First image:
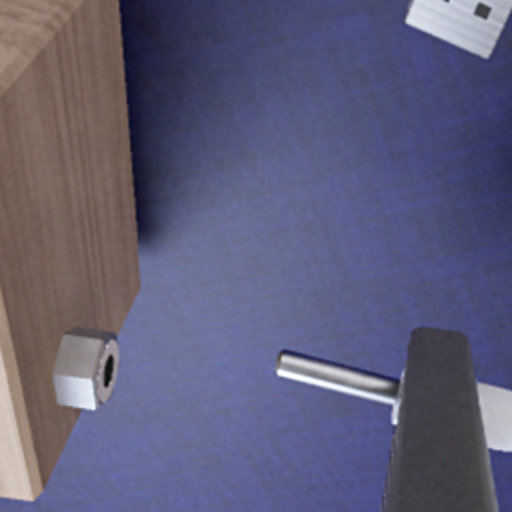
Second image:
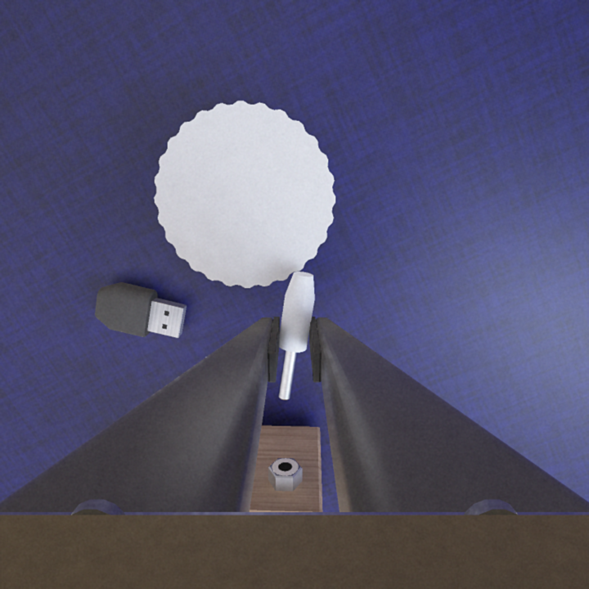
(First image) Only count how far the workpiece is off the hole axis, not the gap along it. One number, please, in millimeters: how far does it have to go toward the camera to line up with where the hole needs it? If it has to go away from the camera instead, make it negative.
+4 mm
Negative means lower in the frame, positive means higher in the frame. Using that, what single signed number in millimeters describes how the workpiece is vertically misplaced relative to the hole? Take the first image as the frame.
+5 mm
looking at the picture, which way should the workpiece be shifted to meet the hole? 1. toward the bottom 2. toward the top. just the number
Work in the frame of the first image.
1
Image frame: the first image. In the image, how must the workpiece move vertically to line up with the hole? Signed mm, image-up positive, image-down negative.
-5 mm
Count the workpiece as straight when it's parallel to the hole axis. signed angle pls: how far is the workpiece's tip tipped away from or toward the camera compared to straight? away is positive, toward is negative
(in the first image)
-6°
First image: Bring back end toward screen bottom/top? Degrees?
Toward screen top, 6°
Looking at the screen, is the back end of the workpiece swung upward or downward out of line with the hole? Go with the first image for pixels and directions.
downward
